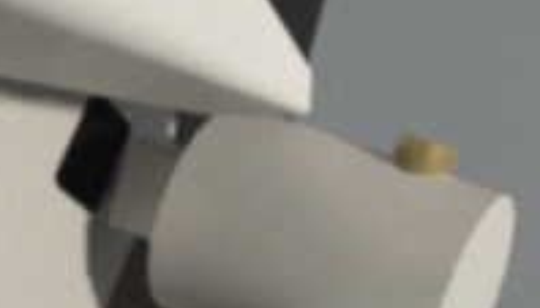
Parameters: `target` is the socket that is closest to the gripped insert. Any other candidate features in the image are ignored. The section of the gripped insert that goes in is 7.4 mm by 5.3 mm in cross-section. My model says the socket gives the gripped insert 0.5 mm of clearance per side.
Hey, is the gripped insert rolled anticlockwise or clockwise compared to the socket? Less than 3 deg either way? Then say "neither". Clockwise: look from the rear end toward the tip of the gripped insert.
Anticlockwise
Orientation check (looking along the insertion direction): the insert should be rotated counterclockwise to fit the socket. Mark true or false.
False
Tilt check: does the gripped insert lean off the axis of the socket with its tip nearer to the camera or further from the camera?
Further
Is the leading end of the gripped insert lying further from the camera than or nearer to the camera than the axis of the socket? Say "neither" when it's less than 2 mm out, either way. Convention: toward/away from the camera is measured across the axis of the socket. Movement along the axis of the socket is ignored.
Further
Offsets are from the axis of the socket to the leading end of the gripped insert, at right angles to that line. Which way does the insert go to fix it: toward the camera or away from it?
Toward the camera, 4.2 mm.
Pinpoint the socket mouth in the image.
[94, 152]
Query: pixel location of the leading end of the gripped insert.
[140, 182]
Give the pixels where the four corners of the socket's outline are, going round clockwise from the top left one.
[94, 86], [133, 125], [94, 216], [52, 181]
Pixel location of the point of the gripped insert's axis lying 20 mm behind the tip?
[355, 260]
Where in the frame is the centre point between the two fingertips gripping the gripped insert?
[255, 228]
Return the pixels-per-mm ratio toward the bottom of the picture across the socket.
12.6
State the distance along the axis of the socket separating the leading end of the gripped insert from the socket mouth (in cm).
0.15
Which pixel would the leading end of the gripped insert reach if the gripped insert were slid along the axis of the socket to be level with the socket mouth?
[122, 180]
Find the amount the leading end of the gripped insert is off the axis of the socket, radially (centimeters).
0.47
